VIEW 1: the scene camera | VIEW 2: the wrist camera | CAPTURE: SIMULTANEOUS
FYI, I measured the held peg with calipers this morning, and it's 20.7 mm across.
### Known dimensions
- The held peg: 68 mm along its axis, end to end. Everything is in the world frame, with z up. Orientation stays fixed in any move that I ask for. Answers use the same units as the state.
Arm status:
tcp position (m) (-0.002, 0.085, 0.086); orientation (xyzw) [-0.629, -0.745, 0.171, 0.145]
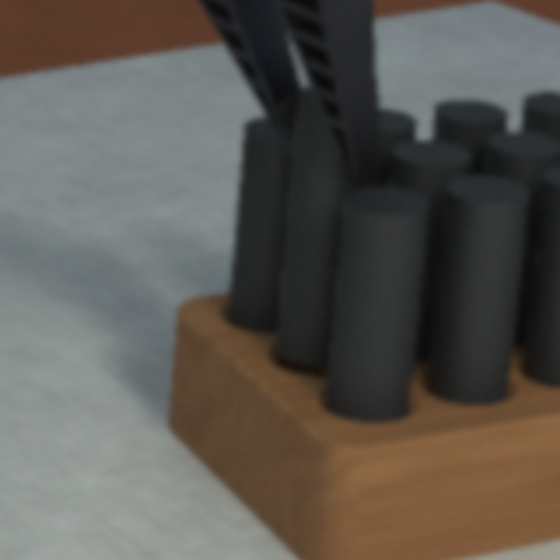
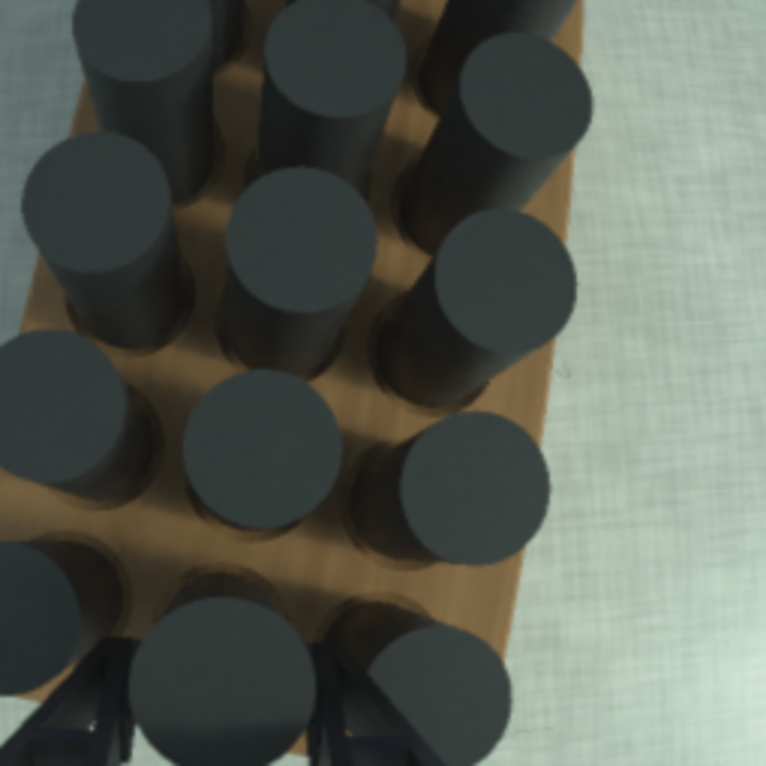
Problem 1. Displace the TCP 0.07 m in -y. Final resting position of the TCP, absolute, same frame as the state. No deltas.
(-0.002, 0.015, 0.086)
